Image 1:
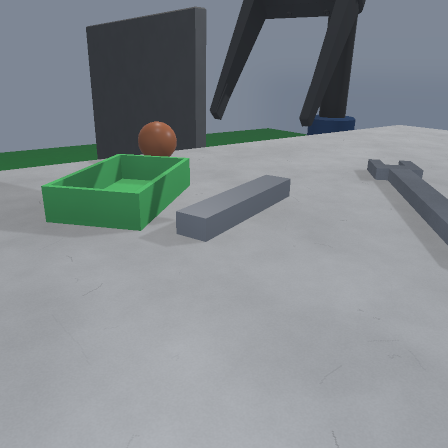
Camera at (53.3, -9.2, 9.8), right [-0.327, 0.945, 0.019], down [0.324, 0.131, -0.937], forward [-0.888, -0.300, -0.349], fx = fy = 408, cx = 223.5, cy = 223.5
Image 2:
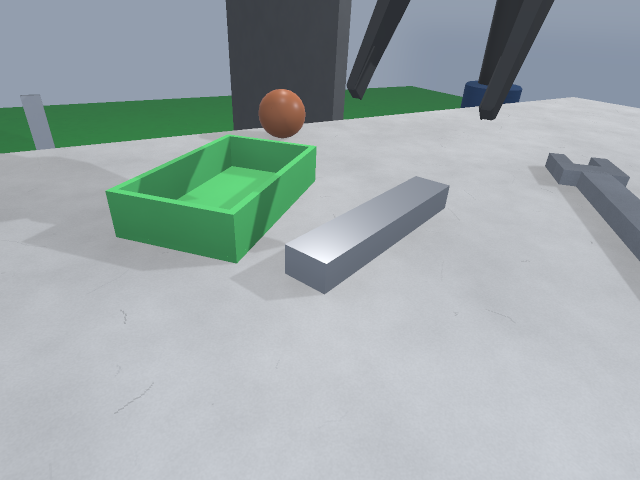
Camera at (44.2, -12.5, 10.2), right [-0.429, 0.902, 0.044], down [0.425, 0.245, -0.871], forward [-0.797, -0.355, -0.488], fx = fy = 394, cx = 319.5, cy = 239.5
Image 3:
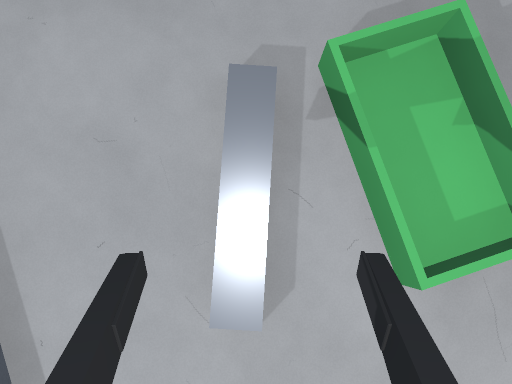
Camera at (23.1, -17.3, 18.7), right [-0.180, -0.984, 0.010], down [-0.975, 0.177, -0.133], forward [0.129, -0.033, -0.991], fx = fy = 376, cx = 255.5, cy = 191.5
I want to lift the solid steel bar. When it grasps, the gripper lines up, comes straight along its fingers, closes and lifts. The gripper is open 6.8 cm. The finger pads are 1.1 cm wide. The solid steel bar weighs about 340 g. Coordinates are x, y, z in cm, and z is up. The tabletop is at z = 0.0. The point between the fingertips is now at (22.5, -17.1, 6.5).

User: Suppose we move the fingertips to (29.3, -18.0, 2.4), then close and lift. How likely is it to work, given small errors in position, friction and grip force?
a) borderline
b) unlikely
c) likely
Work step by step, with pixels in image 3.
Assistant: Open fingertips: (168, 103) and (318, 104)
Their height above the table: 2.4 cm
Way in: clear.
Between the pads: nothing. They close 0.7 cm short of it.
Answer: b
